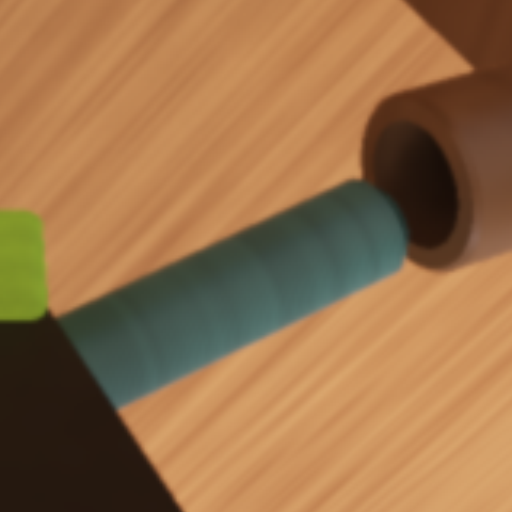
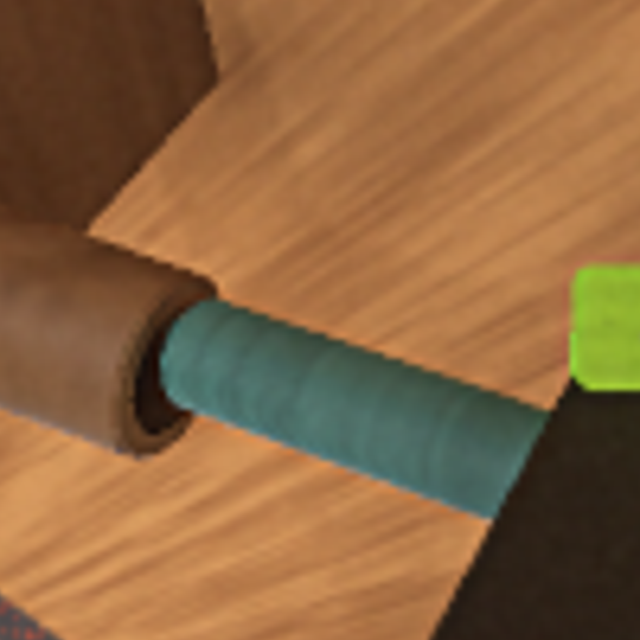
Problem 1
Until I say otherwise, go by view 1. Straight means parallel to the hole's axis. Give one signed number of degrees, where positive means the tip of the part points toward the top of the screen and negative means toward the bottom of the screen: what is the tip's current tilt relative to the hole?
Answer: 8
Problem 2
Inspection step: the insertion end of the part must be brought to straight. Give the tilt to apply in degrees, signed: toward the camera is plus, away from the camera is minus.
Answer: -3°
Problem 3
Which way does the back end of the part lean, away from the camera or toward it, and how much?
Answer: Away from the camera, 3 degrees.
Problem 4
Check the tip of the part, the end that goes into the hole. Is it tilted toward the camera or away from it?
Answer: Toward the camera
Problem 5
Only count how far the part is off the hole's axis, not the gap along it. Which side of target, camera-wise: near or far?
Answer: Far.
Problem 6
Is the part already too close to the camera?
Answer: No
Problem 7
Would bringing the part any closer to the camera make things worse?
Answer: No
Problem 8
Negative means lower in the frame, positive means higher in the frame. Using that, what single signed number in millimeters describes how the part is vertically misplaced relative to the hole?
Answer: -2 mm
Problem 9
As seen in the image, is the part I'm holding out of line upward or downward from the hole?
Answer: downward
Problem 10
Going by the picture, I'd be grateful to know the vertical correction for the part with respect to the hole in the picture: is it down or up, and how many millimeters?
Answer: Up, 2 mm
